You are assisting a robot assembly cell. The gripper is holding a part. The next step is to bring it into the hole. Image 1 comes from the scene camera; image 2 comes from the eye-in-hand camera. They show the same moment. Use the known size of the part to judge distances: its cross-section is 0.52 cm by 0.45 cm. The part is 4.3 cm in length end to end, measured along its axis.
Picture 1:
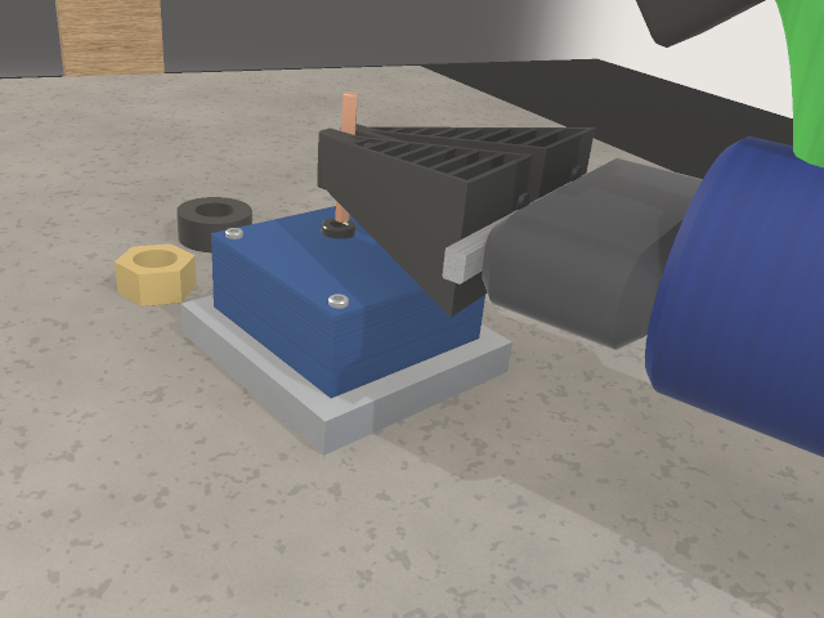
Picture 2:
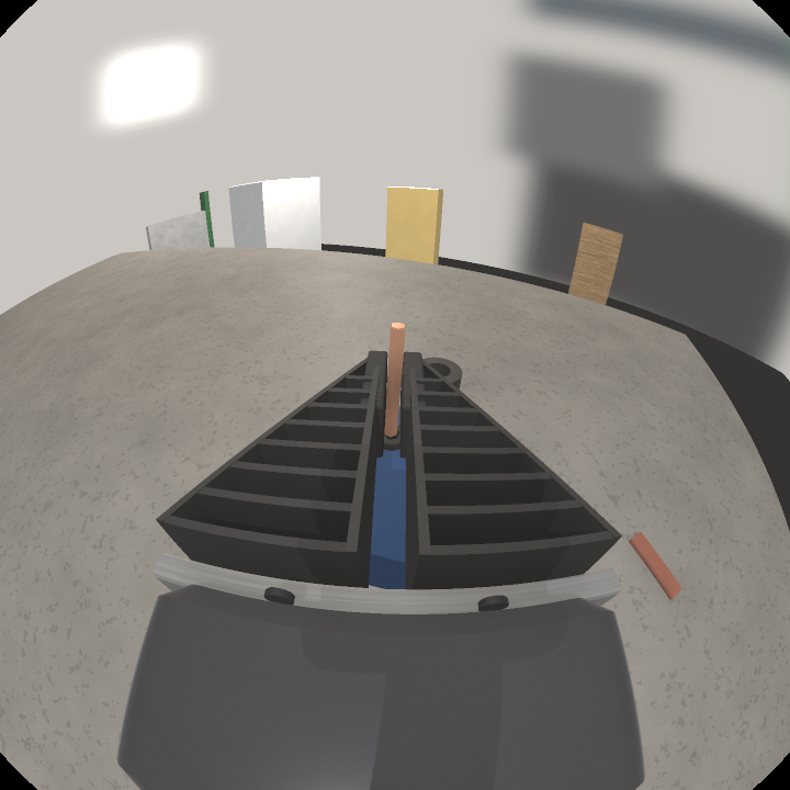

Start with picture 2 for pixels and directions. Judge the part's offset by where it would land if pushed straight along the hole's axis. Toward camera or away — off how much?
1.5 mm toward the camera.

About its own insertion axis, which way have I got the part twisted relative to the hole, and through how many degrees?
Counterclockwise, through 13 degrees.

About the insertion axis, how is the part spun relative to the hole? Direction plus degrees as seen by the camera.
CCW 13°

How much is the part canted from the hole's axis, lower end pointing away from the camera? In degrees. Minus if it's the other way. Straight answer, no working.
0
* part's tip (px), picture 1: (342, 220)
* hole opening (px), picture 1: (339, 224)
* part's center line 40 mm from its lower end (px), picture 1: (350, 103)
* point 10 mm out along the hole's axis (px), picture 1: (340, 196)
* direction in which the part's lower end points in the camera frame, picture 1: [-0.10, 0.89, 0.45]
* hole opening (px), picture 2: (391, 433)
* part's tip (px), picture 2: (390, 432)
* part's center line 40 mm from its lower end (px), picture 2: (397, 334)
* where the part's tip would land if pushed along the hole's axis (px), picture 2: (390, 436)
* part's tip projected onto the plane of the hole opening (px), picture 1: (341, 225)
